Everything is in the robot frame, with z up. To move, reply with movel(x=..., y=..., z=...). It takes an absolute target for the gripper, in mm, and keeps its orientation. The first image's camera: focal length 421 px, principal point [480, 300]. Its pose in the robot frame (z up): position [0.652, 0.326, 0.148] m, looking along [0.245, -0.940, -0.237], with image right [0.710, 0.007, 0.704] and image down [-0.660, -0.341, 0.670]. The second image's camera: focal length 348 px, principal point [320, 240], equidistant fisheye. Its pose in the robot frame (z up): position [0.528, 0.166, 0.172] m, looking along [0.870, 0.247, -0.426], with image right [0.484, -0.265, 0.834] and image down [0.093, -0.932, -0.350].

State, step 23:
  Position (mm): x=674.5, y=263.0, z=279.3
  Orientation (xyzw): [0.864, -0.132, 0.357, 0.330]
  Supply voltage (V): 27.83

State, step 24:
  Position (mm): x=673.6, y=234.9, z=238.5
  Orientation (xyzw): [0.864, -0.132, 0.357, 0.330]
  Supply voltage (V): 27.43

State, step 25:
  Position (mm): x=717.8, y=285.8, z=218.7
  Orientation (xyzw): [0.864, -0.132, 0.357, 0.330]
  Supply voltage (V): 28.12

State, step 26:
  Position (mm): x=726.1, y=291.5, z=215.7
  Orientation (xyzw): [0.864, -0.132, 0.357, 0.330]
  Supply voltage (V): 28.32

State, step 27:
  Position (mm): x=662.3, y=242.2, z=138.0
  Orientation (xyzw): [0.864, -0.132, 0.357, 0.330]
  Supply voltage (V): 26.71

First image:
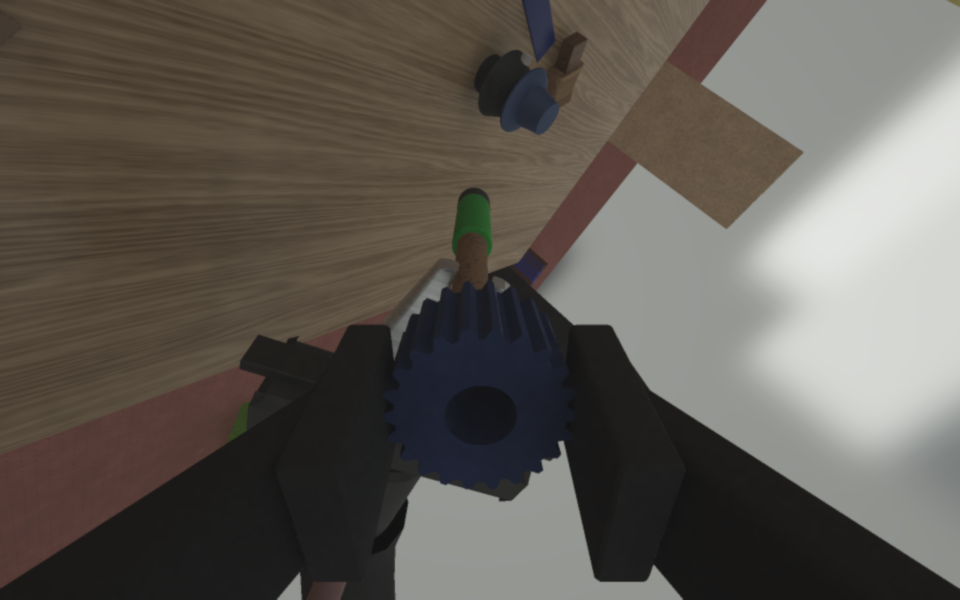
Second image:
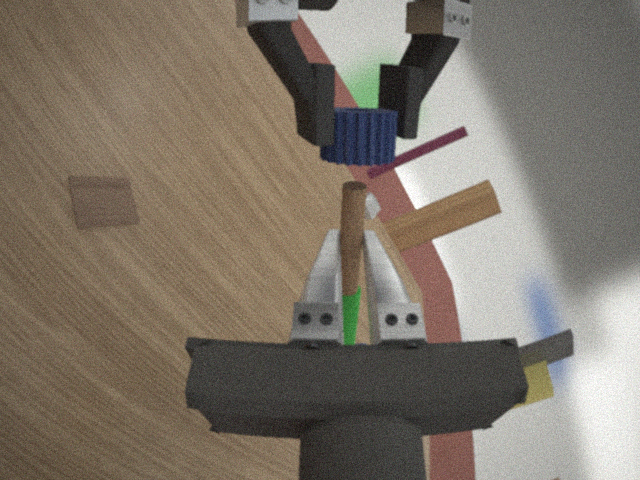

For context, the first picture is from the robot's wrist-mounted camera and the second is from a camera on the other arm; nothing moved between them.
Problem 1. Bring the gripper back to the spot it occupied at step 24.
movel(x=673.6, y=234.9, z=238.5)
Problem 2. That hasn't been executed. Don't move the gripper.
movel(x=662.3, y=242.2, z=138.0)
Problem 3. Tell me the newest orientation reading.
[0.864, -0.132, 0.357, 0.330]
